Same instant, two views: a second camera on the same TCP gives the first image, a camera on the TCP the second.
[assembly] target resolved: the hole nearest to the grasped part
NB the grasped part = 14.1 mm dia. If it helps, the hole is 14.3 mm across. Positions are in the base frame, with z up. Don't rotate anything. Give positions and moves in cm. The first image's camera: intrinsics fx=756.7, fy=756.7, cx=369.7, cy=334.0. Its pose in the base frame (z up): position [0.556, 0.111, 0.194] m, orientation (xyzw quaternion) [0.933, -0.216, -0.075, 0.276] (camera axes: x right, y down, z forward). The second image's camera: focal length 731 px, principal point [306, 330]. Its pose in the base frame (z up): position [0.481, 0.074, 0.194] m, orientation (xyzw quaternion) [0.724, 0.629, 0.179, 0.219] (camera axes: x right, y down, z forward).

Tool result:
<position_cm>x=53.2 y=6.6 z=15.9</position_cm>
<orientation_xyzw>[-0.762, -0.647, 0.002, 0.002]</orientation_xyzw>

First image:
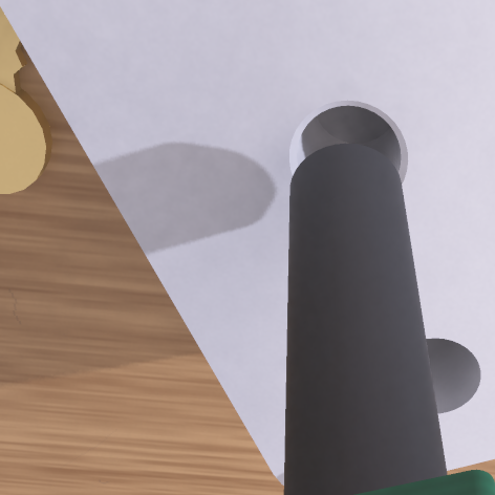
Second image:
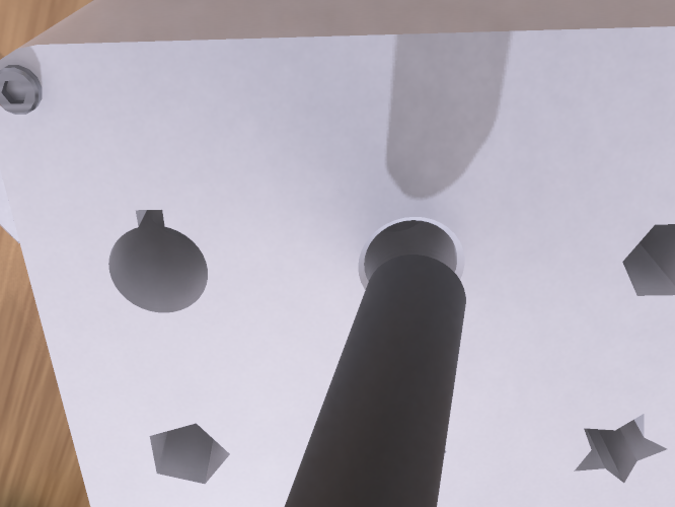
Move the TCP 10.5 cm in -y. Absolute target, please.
x=53.2 y=-3.9 z=15.9
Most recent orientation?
[-0.762, -0.647, 0.002, 0.002]
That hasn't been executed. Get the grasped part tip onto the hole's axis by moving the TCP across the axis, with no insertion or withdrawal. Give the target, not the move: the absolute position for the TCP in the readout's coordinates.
x=53.2 y=6.6 z=15.9
